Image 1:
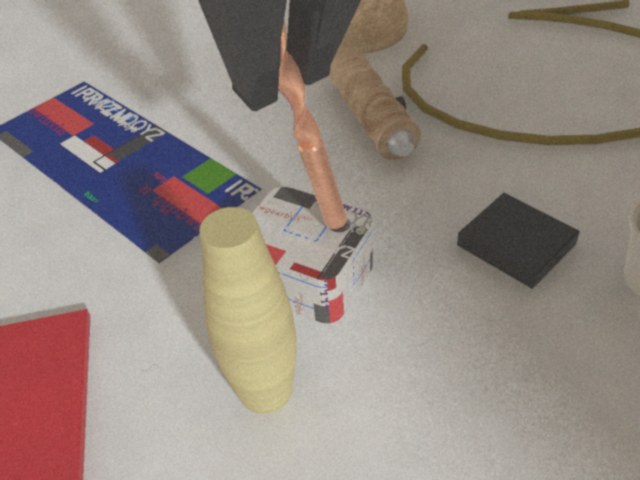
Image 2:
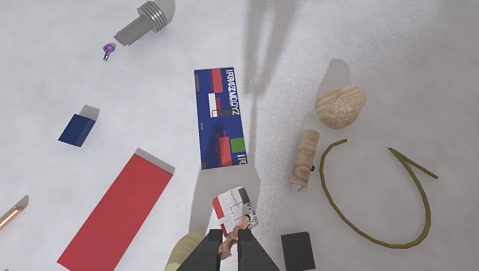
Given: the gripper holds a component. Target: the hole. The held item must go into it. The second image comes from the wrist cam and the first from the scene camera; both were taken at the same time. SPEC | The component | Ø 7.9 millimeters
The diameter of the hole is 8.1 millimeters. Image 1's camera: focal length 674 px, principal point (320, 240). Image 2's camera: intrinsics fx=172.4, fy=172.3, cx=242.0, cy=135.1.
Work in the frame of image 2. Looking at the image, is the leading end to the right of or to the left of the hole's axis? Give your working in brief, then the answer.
Leading end at (245, 220), hole at (246, 218)
Gap along the axis ≈ 3.0 mm
Pushed straight in, it lands at (245, 219)
Its miss has a component of 1.8 px to the left
Scale that way ≈ 1.0 px/mm
Offset = 1.8 / 1.0 = 1.8 mm
=> Left
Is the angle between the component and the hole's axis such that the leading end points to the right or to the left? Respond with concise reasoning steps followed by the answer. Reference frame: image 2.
Leading end at (245, 220)
50 mm back along its center line: (236, 234)
If it were straight, that would be at (250, 234)
The difference has a component of 14.7 px to the left
At about 1.43 px/mm, that's 14.7 / 1.43 = 10.3 mm
Its rear end leans asin(10.3 / 50) = 12° that way, so its leading end points to the right
=> Right
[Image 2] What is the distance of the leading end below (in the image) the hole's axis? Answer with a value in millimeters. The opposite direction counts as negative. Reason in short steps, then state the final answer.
Leading end at (245, 220), hole at (246, 218)
Gap along the axis ≈ 3.0 mm
Pushed straight in, it lands at (245, 219)
Its miss has a component of 0.6 px toward the bottom of the picture
Scale that way ≈ 1.1 px/mm
Offset = 0.6 / 1.1 = 0.5 mm
=> 0.5
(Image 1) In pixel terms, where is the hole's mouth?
(339, 223)
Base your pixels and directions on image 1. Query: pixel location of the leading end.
(336, 221)
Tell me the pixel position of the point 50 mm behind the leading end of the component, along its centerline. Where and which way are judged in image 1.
(300, 116)
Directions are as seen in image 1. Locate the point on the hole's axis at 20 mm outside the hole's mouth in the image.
(336, 180)
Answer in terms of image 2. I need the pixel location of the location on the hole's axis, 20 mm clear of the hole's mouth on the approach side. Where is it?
(248, 223)
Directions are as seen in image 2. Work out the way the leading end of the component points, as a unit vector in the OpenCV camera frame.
[0.14, 0.27, 0.95]
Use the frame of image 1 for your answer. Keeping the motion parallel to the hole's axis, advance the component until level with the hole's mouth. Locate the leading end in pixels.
(336, 227)
